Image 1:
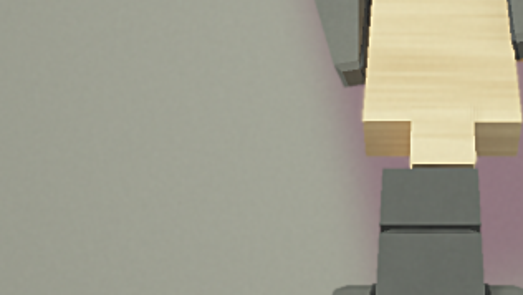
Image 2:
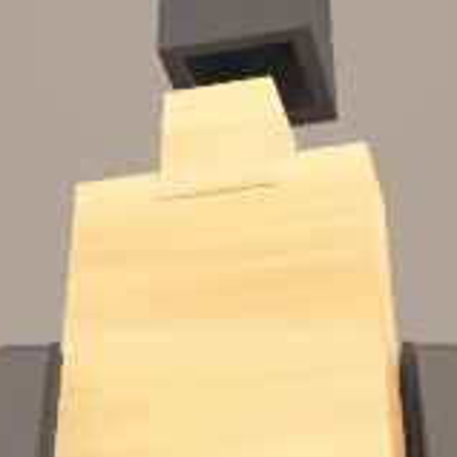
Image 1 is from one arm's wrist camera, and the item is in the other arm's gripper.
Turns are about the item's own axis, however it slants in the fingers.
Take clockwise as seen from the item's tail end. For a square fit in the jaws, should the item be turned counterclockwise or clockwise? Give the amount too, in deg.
Clockwise, 14°
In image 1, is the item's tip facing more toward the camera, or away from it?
Toward
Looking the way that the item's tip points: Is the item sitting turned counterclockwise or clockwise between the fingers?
Counterclockwise
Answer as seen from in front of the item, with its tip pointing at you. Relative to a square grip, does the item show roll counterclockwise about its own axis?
No
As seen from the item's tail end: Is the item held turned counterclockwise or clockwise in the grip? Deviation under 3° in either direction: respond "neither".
Counterclockwise
